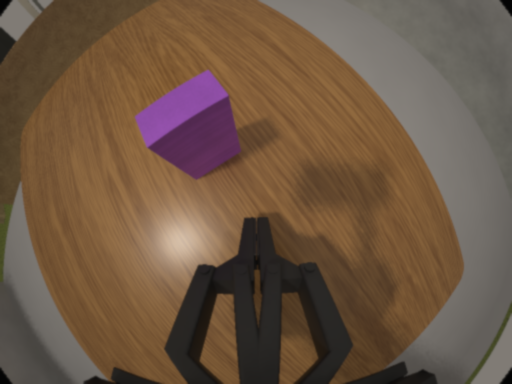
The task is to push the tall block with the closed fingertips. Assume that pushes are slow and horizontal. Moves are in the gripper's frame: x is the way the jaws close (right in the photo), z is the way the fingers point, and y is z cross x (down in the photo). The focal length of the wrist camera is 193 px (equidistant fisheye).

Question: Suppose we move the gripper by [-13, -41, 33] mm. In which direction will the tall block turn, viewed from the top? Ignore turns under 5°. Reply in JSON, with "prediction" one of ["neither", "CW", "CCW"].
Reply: {"prediction": "CCW"}
